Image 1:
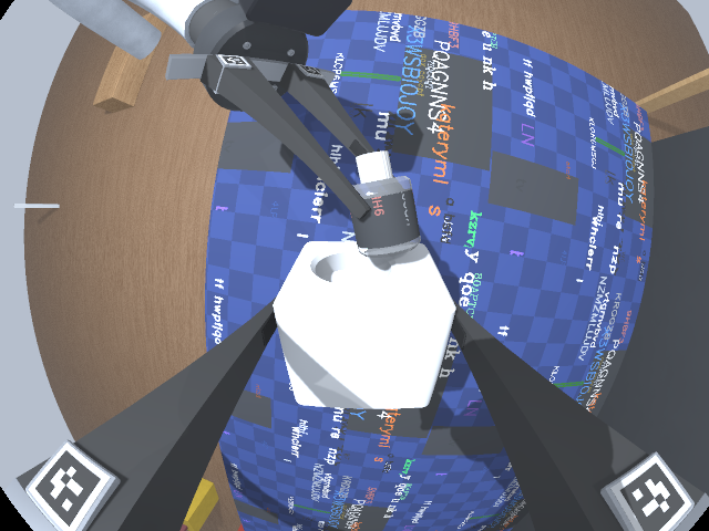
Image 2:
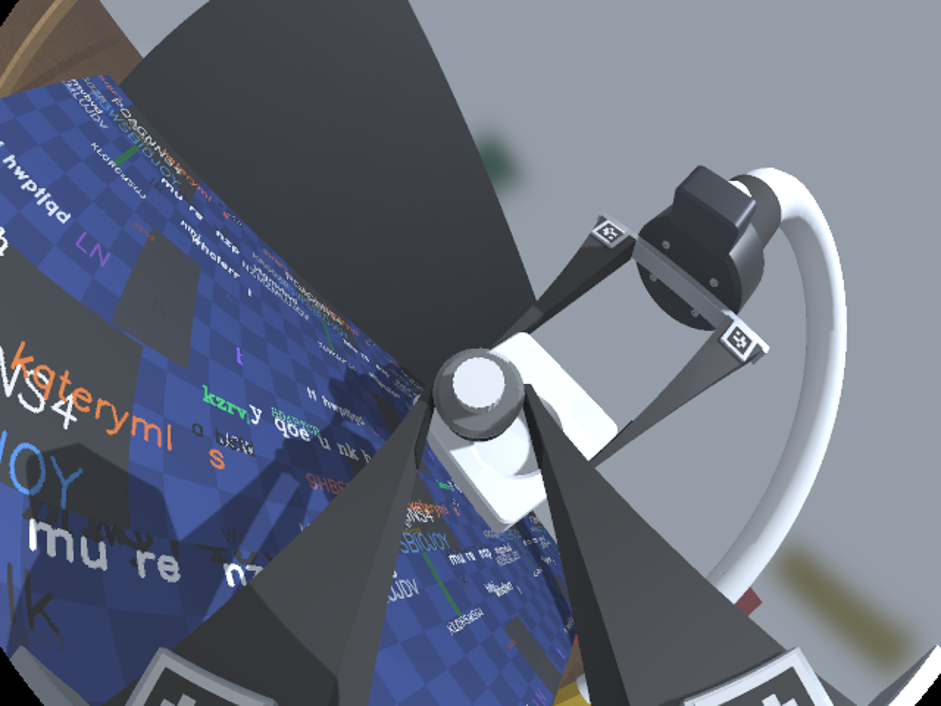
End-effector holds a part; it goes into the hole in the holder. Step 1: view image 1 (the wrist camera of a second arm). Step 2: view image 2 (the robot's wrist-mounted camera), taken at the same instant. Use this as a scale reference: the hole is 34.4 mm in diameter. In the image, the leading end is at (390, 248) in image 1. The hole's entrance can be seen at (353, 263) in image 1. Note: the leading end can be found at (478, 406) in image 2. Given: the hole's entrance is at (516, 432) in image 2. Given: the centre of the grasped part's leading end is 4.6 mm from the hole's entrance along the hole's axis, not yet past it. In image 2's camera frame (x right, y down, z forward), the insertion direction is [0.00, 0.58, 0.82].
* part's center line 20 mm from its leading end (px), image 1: (382, 206)
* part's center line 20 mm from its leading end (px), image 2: (478, 397)
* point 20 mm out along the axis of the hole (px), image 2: (521, 413)
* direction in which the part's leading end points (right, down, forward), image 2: [0.00, 0.34, 0.94]
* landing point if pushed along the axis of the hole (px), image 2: (478, 410)
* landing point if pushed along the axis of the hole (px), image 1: (389, 257)
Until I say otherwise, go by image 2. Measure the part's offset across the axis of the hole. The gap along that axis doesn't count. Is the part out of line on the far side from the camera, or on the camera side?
On the far side from the camera, 8 mm.
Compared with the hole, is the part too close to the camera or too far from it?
Too far
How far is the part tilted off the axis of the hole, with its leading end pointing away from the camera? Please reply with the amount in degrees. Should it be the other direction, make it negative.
15
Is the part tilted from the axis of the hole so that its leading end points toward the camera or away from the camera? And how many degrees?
15° away
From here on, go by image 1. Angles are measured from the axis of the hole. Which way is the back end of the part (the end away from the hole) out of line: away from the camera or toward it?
Away from the camera
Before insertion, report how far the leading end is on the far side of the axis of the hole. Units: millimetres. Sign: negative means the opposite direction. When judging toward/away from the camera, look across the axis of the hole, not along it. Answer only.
7
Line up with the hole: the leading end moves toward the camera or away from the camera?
toward
